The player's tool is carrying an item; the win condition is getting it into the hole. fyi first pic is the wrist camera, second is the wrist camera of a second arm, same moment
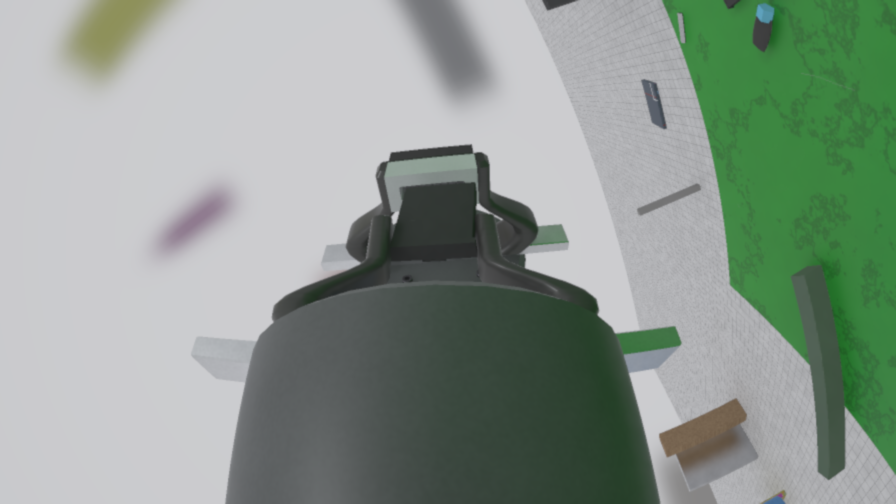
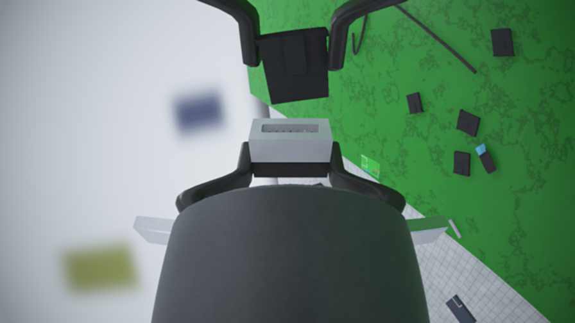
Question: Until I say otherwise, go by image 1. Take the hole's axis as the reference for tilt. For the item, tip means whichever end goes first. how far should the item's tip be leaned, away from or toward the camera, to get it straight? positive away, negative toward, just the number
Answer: +7°
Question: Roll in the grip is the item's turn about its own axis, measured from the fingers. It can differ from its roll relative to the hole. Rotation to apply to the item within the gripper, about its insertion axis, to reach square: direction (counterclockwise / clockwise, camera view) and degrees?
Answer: clockwise, 10°
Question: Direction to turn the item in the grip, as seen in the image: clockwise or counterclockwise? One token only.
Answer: clockwise
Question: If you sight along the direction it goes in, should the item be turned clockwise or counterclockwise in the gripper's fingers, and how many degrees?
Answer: Clockwise, 10 degrees
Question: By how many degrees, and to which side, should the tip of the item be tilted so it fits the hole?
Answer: 6° to the left
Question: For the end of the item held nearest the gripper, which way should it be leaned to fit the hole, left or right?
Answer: right
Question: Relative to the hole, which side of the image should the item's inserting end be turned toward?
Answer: Left
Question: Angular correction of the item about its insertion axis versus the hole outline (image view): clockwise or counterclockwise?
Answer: clockwise
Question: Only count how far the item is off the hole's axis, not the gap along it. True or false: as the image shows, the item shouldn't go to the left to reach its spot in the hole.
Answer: False
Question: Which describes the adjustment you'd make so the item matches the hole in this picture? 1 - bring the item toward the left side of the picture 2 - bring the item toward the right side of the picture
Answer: 1
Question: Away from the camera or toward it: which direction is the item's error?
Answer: Toward the camera.
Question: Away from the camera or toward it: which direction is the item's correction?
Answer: Away from the camera.
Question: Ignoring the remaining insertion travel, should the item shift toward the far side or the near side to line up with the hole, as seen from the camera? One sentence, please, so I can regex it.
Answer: It should shift toward the far side.
